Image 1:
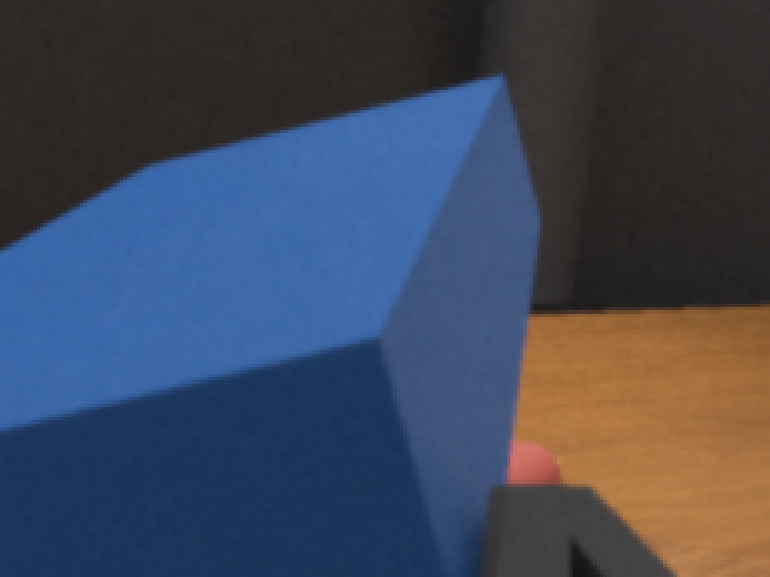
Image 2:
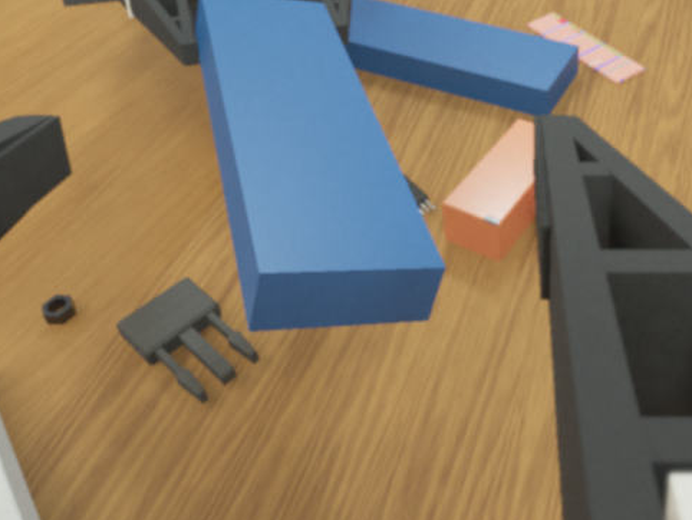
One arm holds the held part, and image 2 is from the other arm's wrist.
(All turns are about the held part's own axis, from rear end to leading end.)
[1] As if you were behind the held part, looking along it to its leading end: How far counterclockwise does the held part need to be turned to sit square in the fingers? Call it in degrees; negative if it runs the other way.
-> -14

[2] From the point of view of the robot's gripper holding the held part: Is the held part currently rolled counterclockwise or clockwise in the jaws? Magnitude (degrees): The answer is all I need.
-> counterclockwise, 14°
